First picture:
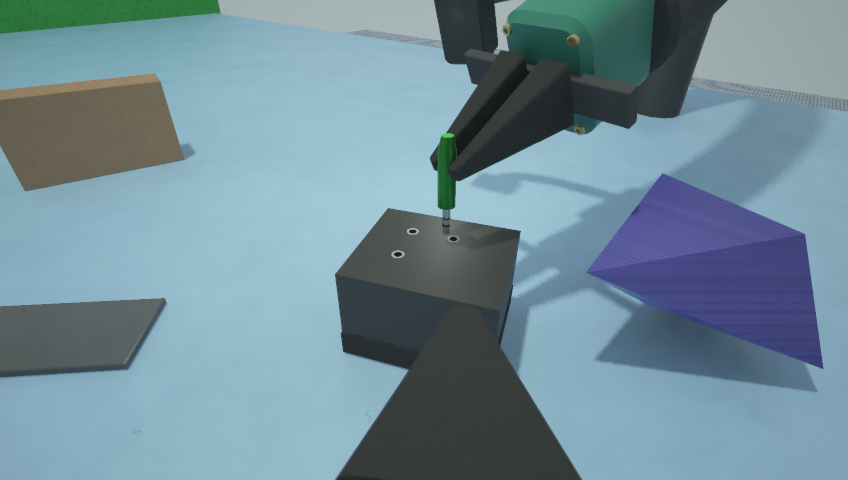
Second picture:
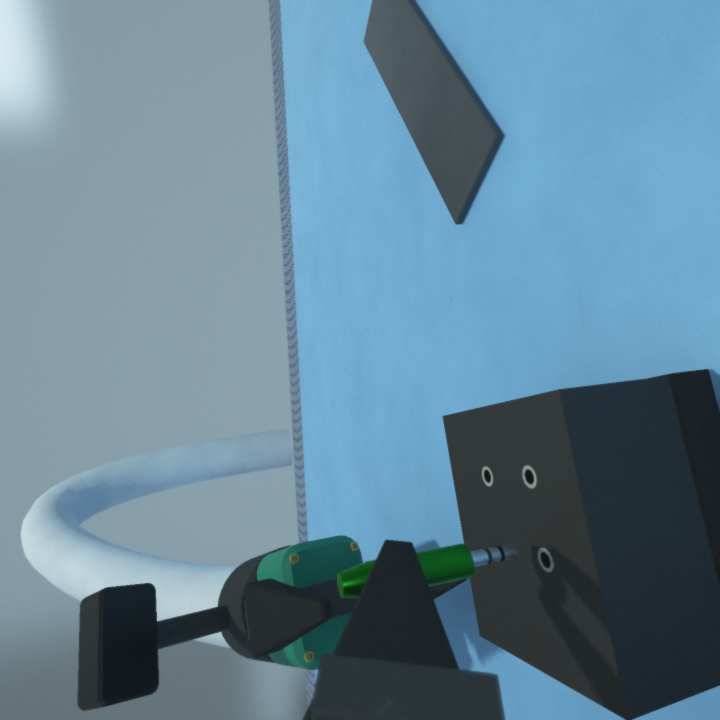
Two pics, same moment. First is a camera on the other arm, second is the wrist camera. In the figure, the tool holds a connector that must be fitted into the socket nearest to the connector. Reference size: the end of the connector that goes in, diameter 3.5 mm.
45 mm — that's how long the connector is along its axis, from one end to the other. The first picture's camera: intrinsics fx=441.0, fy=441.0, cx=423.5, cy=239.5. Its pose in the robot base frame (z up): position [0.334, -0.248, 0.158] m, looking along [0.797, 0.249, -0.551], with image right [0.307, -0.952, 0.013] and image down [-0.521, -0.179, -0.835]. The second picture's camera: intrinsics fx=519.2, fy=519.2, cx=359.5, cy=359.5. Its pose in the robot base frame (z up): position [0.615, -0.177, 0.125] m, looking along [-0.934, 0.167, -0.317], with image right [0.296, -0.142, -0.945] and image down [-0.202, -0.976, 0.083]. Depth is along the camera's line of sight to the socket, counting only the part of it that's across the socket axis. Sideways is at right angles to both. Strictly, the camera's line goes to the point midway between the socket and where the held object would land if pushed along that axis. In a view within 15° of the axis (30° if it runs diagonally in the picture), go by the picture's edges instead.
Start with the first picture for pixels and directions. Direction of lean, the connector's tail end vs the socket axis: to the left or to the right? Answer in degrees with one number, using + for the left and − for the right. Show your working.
Leading end at (446, 233)
30 mm back along its center line: (446, 171)
If it were straight, that would be at (448, 172)
The difference has a component of 2.1 px to the left
At about 2.42 px/mm, that's 2.1 / 2.42 = 0.9 mm
Its tail end leans asin(0.9 / 30) = 2° that way, so its leading end points to the right
Final answer: +2

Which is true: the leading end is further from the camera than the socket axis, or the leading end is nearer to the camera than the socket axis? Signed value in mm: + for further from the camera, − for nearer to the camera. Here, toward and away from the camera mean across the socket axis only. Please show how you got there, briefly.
The first picture: leading end at (446, 233), socket at (453, 238)
The second picture: leading end at (515, 550), socket at (545, 559)
Let g be the gap along the axis, d the offset away from the first picture's camera, and s the offset to the right in the first picture
s ≈ -3.5 mm
In the first picture it looks 2.3 mm out along the axis: 0.84 g + 0.55 d + 0.01 s = 2.3
In the second picture it looks 6.2 mm out along the axis: 0.83 g - 0.55 d + 0.02 s = 6.2
Solving: g = 5.2 mm, d = -3.6 mm
Final answer: -3.6

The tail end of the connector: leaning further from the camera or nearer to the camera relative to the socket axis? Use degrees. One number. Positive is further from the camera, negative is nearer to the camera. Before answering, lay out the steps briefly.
If it were straight, the connector would be seen about 58° from end-on
It's seen about 59° from end-on
Its tail end leans 59 - 58 = 1° further from the camera, so its leading end points nearer to the camera
Final answer: +1
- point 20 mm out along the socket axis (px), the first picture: (455, 200)
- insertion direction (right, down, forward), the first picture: [-0.01, 0.83, 0.55]
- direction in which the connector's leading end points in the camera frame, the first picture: [0.01, 0.84, 0.54]
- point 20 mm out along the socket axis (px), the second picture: (473, 577)
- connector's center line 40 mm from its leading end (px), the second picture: (363, 580)
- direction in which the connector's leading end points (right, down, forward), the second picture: [0.95, -0.05, 0.32]
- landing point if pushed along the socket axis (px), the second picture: (532, 546)
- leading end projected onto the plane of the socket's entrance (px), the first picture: (445, 242)

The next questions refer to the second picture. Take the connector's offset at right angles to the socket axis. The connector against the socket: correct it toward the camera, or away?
toward the camera

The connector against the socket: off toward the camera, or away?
away
